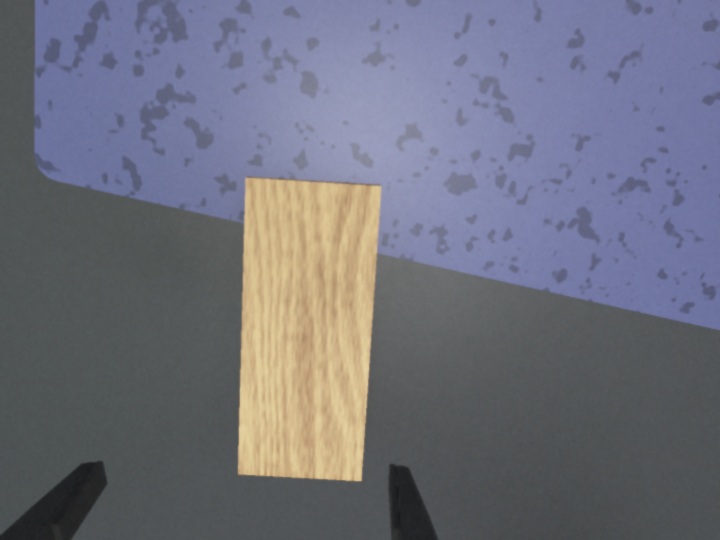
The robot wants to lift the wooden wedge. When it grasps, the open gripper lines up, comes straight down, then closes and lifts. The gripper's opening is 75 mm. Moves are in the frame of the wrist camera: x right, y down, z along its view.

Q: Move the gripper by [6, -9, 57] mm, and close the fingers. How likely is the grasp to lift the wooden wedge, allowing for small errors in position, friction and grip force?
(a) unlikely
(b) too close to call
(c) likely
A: a
